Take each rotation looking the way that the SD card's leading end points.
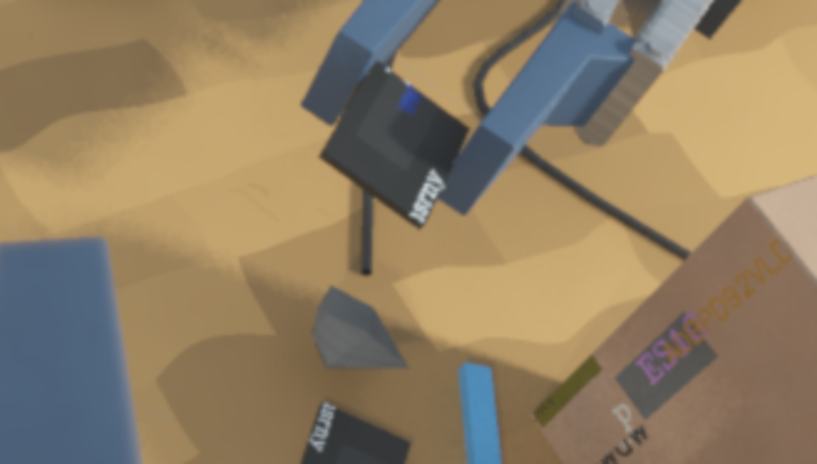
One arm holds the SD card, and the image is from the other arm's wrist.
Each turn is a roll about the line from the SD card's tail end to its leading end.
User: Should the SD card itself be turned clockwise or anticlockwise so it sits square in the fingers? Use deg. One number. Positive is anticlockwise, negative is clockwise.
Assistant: -9
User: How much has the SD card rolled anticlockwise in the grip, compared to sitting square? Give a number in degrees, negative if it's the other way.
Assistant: 9
